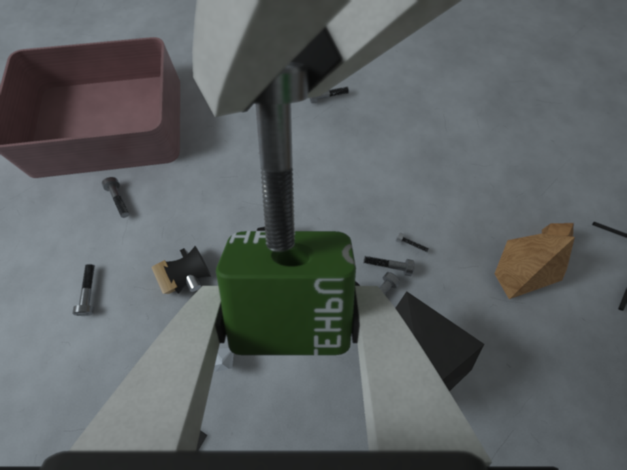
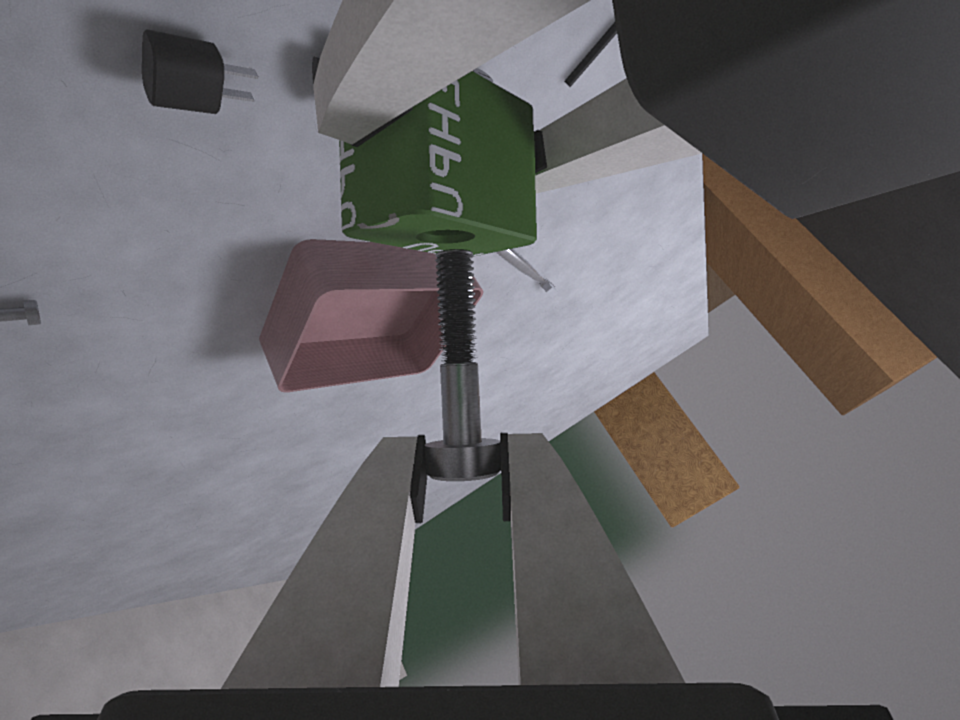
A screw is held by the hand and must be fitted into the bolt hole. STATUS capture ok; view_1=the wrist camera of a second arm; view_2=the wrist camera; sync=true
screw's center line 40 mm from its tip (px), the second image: (462, 450)
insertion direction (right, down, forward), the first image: [0.00, 0.87, 0.50]
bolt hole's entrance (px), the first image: (292, 254)
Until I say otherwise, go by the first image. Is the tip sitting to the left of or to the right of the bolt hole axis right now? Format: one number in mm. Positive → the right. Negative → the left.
-3.2
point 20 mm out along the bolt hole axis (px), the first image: (290, 186)
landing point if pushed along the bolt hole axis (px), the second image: (453, 240)
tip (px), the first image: (280, 244)
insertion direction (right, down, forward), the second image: [-0.03, -1.00, 0.01]
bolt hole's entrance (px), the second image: (445, 237)
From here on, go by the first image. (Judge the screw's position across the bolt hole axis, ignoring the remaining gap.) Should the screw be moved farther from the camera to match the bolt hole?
No
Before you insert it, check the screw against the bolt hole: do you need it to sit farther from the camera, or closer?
Closer
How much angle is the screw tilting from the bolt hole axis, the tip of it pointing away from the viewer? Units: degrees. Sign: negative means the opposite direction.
1
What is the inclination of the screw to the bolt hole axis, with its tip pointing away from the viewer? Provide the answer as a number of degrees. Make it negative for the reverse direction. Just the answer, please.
1
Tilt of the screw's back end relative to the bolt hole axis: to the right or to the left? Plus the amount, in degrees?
0°
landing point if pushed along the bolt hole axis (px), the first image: (281, 252)
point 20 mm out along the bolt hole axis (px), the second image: (448, 338)
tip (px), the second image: (454, 253)
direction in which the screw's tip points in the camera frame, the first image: [0.00, 0.85, 0.52]
